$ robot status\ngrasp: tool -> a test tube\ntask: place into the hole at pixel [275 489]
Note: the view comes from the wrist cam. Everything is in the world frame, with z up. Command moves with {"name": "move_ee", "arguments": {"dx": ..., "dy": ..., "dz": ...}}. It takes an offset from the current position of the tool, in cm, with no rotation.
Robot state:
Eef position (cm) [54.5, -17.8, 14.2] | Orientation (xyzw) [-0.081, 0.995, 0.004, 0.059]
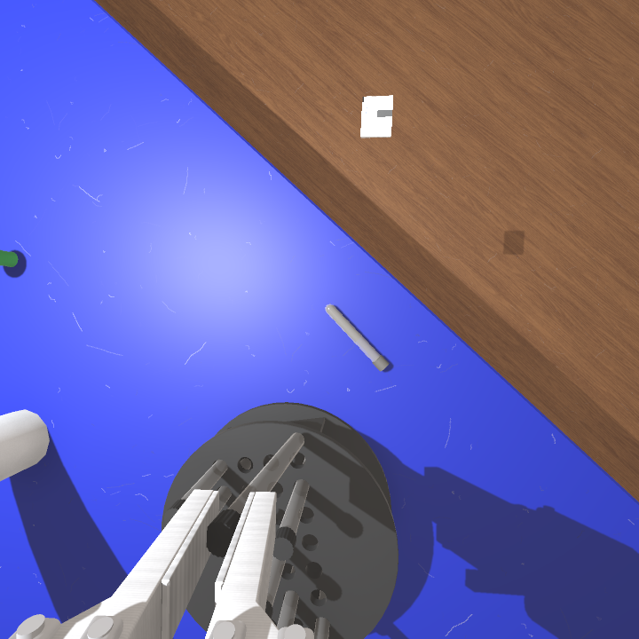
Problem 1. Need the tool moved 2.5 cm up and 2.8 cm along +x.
{"name": "move_ee", "arguments": {"dx": 2.8, "dy": 0.0, "dz": 2.5}}

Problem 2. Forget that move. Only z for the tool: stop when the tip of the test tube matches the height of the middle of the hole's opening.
{"name": "move_ee", "arguments": {"dx": 0.0, "dy": 0.0, "dz": -0.7}}
